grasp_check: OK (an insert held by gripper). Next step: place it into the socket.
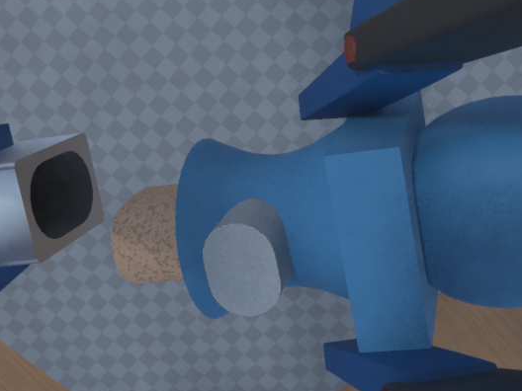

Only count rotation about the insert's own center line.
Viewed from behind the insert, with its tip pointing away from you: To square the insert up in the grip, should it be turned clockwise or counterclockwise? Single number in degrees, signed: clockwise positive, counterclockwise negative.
20
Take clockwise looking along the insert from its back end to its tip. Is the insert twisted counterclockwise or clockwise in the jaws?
Counterclockwise
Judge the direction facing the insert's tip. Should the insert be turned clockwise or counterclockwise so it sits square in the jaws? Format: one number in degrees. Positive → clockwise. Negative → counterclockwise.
-20
